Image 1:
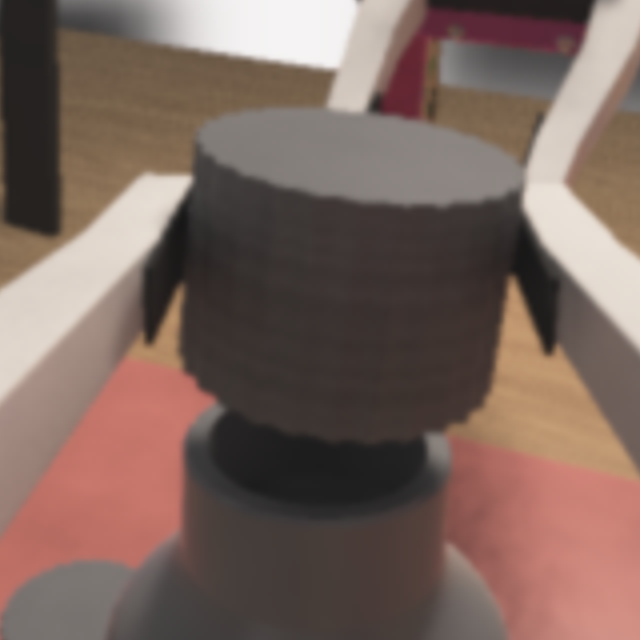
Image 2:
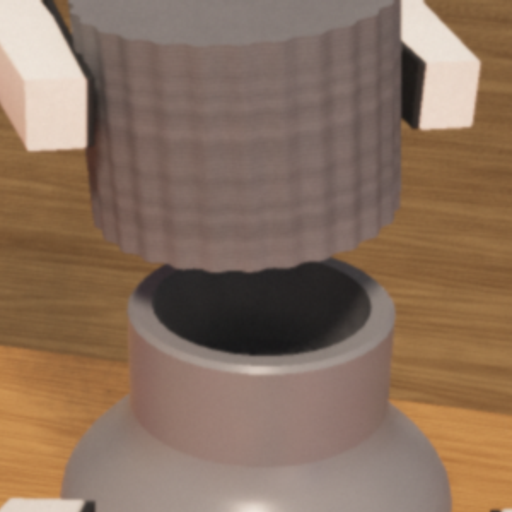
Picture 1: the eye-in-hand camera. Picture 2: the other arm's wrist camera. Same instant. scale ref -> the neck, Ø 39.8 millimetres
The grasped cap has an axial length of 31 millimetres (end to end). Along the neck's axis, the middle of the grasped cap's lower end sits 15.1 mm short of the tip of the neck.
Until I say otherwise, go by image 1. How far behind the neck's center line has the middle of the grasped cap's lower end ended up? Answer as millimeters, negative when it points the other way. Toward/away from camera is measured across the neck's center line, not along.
-2.7
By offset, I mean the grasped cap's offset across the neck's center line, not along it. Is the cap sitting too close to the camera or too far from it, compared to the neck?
Too close
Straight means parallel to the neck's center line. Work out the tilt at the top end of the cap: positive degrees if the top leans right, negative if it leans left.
+4°
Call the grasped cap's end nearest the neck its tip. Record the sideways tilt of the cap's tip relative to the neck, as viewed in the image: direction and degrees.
Left, 4°
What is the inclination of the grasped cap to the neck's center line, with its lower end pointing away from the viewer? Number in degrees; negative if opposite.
1
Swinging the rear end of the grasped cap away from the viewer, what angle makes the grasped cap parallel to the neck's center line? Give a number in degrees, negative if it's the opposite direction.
1
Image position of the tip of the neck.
x=317, y=440
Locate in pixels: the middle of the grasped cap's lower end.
x=334, y=355
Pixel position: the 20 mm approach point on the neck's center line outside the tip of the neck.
x=323, y=314
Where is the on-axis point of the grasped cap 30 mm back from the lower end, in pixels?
x=360, y=153
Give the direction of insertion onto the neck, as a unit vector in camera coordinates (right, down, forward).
[-0.04, 0.97, 0.23]
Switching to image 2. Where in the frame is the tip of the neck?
x=261, y=301
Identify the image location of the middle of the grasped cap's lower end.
x=246, y=201
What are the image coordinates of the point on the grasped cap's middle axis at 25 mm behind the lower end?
x=237, y=31
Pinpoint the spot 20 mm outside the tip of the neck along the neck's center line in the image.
x=265, y=175
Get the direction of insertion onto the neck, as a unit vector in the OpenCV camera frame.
[-0.02, 0.85, 0.53]
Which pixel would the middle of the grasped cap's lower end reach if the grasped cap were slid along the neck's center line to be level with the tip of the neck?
x=244, y=294
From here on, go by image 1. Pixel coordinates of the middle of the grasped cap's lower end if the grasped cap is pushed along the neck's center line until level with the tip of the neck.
x=330, y=451
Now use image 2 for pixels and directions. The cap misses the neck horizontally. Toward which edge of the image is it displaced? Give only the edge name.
left
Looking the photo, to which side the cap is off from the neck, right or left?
Left
